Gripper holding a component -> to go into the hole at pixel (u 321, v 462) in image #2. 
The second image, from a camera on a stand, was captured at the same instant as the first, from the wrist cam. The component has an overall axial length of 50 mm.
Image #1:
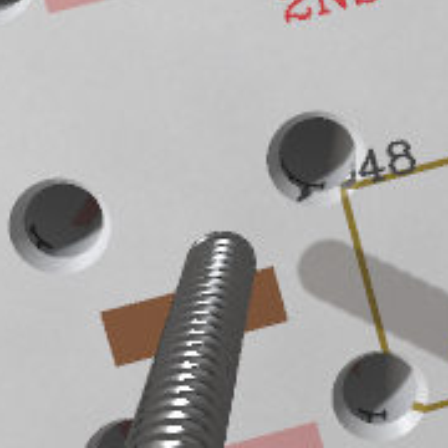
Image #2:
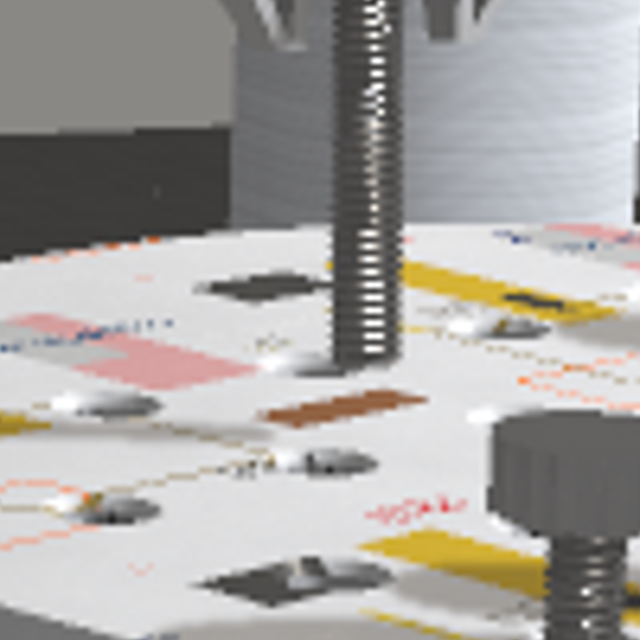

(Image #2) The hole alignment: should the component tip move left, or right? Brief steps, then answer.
Tip at x=365, y=361, hole at x=321, y=462
Gap along the axis ≈ 8.3 mm
Pushed straight in, it lands at x=361, y=436
Its miss has a component of 38.1 px right
Scale that way ≈ 9.51 px/mm
Offset = 38.1 / 9.51 = 4.0 mm
Final answer: left
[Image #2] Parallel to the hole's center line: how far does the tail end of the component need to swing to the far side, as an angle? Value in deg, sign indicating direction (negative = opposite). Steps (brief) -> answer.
If it were straight, the component would be seen about 77° from end-on
It's seen about 77° from end-on
Its tail end leans 77 - 77 = 0°
Final answer: 0
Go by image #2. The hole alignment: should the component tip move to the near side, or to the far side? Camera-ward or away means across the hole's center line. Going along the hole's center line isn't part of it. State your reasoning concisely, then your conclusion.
Image #2: tip at x=365, y=361, hole at x=321, y=462
Image #1: tip at x=221, y=262, hole at x=316, y=159
Let g be the gap along the axis, d the offset away from image #2's camera, and s the offset to the right in image #2
s ≈ 4.0 mm
In image #2 it looks 10.9 mm out along the axis: 0.97 g + 0.24 d = 10.9
In image #1 it looks 12.0 mm out along the axis: 0.42 g + 0.83 d - 0.36 s = 12.0
Solving: g = 8.3 mm, d = 12.0 mm
Final answer: near side
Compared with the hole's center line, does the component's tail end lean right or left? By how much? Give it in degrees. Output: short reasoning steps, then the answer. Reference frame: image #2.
Tip at x=365, y=361
30 mm back along its center line: x=367, y=84
If it were straight, that would be at x=380, y=84
The difference has a component of 12.6 px left
At about 9.51 px/mm, that's 12.6 / 9.51 = 1.3 mm
Its tail end leans asin(1.3 / 30) = 2° that way, so its tip points right
Final answer: left, 2°
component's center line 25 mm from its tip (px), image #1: x=176, y=441
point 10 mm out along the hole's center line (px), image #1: x=309, y=200
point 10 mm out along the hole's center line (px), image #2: x=326, y=369
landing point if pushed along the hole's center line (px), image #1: x=234, y=223
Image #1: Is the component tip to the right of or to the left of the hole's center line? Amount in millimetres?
left, 7.7 mm
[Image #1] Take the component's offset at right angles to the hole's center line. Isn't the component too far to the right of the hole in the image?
No
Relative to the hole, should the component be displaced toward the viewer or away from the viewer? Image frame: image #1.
Toward the viewer
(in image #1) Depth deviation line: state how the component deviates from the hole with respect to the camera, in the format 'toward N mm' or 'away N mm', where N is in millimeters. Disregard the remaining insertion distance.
away 10.1 mm
